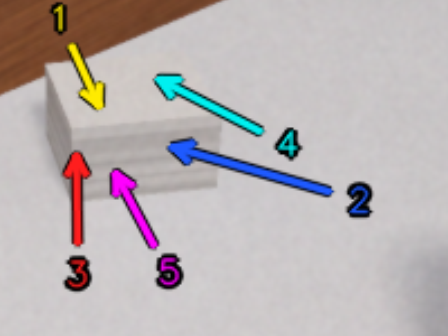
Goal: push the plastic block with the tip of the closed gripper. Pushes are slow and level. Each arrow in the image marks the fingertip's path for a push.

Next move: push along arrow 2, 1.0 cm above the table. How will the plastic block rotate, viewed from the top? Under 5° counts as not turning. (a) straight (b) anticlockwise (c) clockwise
a
